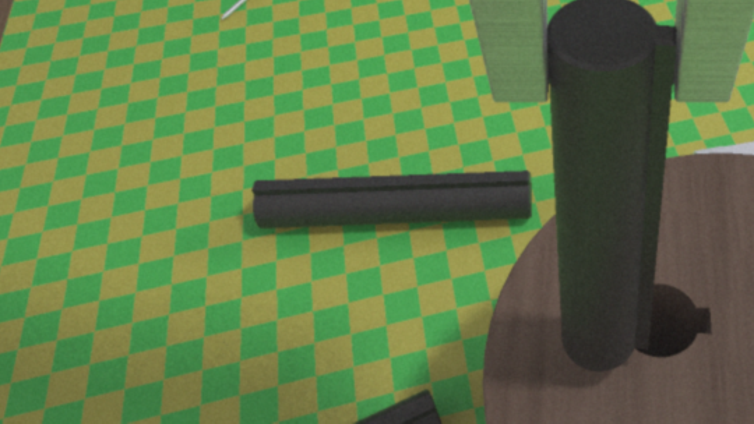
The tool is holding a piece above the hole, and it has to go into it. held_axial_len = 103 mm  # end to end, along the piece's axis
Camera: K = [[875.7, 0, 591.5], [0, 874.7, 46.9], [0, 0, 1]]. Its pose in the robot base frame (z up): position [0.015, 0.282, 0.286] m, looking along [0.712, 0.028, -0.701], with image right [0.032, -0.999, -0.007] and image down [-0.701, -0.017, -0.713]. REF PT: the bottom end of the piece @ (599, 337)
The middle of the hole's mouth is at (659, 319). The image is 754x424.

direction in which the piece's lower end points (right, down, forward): [0.00, 0.72, 0.70]
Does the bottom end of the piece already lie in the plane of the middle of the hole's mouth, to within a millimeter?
no
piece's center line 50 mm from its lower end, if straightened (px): (598, 219)
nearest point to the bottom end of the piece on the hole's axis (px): (660, 302)
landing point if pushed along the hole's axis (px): (599, 353)
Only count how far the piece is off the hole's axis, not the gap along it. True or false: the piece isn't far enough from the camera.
True
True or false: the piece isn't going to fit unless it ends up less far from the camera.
False
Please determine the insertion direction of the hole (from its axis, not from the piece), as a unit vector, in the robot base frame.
[0.00, 0.00, -1.00]
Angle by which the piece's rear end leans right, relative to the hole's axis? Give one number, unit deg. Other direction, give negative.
0
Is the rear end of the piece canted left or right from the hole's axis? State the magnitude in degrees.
0°
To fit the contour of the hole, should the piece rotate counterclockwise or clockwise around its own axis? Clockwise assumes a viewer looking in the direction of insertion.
counterclockwise
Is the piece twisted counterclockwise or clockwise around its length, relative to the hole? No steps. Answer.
clockwise
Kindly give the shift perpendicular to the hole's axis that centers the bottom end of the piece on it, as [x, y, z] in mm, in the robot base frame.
[9.6, -15.3, 0.0]
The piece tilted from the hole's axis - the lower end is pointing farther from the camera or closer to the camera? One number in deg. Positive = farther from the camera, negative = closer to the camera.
0
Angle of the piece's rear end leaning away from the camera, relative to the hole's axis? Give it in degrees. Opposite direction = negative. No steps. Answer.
0
